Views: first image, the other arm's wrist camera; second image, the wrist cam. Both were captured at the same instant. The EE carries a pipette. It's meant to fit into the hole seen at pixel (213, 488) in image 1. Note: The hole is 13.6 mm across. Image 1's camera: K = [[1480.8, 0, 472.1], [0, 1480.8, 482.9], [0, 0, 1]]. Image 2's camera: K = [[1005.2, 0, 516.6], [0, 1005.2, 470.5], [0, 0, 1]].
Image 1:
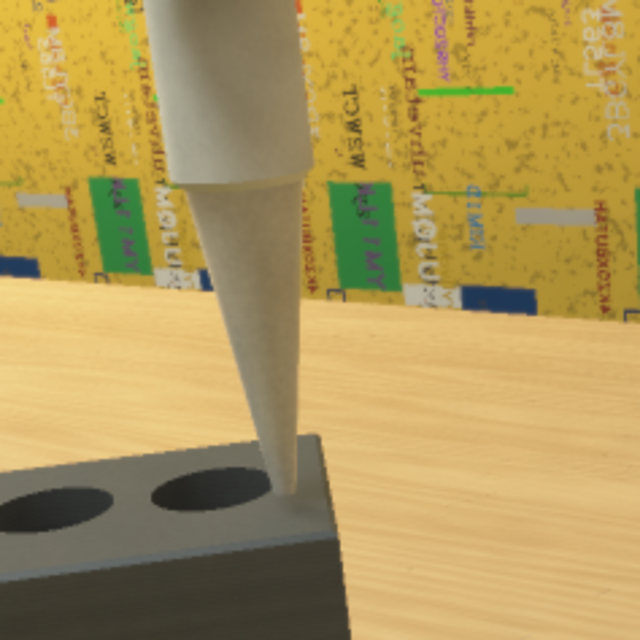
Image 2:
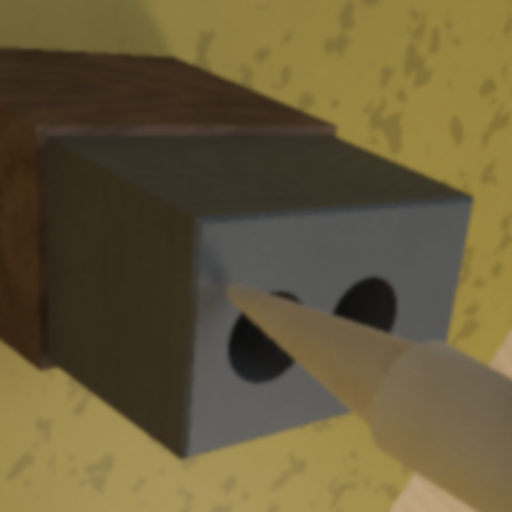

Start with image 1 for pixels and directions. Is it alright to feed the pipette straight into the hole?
No. Move the pipette 7.4 mm left and 8.7 mm away from the camera. Then slide it straight in.
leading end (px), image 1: (285, 492)
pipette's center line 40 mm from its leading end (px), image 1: (232, 98)
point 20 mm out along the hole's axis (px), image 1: (186, 310)
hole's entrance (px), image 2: (269, 338)
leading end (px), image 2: (233, 291)
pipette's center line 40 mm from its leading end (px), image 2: (461, 425)
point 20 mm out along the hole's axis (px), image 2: (368, 398)
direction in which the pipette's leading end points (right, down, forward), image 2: [-0.75, -0.45, 0.49]
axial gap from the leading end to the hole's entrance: 1.6 mm
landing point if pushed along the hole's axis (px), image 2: (226, 287)
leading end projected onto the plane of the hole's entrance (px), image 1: (286, 506)
